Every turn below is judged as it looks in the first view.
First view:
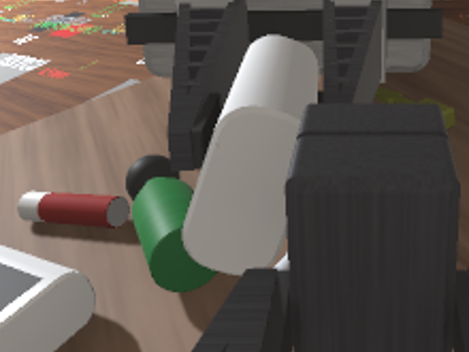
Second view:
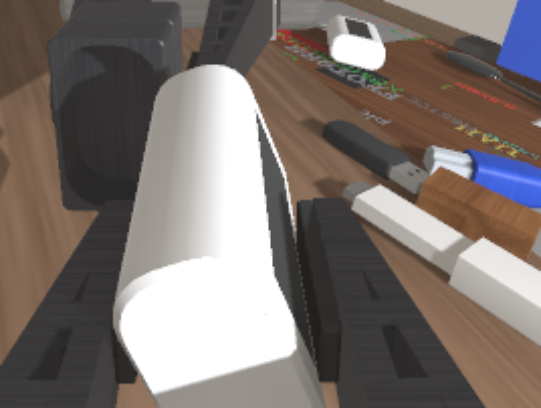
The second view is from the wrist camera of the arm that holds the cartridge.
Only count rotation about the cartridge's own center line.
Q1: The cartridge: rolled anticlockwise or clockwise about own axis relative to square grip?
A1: Clockwise

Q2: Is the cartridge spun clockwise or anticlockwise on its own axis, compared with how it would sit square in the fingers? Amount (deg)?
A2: 20° clockwise
